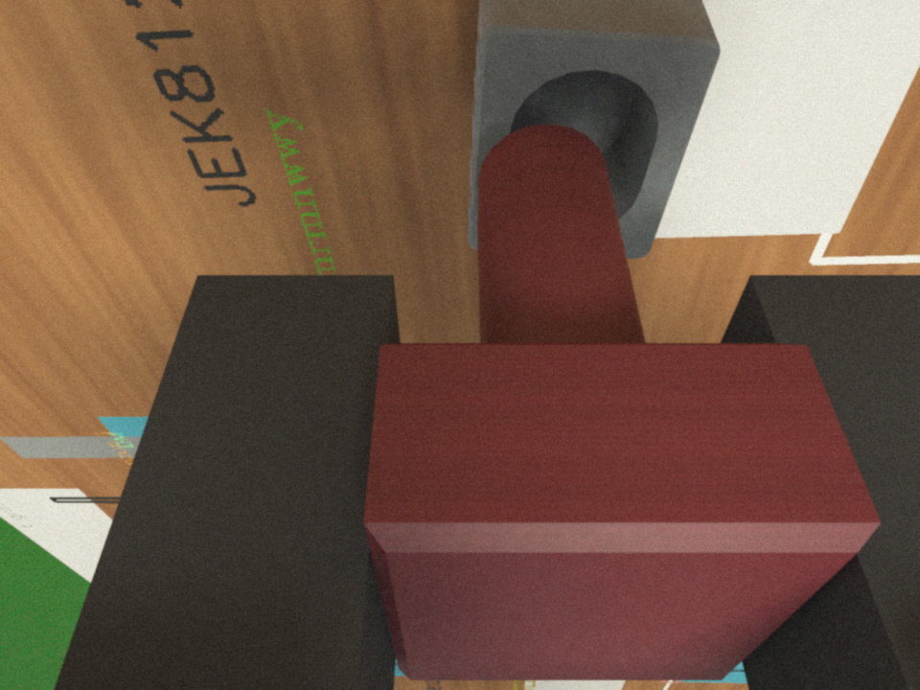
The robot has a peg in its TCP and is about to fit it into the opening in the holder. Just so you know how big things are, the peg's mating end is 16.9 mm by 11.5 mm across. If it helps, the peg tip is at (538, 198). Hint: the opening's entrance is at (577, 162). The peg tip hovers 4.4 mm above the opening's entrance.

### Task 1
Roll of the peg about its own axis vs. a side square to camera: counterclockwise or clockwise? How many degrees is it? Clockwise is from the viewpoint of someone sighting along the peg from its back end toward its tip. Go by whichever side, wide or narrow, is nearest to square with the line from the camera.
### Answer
10° clockwise

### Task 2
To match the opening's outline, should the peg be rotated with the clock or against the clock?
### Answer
with

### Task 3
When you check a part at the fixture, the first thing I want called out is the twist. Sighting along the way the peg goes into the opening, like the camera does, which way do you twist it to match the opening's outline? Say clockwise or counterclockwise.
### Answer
clockwise

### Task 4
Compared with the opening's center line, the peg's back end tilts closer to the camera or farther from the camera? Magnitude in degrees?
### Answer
1° closer

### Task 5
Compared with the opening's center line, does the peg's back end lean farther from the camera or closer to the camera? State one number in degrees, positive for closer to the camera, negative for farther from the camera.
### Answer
1

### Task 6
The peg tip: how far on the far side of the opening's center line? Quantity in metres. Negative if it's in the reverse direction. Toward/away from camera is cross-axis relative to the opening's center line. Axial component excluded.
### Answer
0.0002

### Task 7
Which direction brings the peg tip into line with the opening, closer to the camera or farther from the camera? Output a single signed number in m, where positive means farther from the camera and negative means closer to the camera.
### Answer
-0.0002

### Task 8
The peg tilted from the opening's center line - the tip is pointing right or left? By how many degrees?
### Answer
2° left

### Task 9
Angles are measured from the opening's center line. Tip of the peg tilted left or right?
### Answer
Left
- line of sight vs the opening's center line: 37°
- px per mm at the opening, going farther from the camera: 8.4
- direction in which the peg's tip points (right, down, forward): [0.00, -0.77, 0.64]
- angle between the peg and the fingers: 0°
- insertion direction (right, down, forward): [0.04, -0.78, 0.62]
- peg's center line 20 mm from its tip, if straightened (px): (547, 368)
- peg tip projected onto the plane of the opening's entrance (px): (536, 168)
